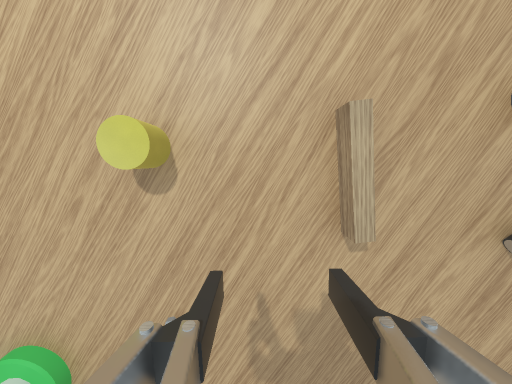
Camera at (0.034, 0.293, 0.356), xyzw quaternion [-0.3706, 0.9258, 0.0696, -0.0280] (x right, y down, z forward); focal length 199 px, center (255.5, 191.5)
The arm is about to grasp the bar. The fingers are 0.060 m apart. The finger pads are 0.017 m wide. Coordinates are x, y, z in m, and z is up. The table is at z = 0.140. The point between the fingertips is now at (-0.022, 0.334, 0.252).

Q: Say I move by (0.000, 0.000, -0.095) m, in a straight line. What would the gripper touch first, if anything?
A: Nothing

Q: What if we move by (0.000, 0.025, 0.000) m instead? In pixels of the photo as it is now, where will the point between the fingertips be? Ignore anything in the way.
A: (246, 311)

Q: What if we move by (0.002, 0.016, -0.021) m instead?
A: (254, 278)
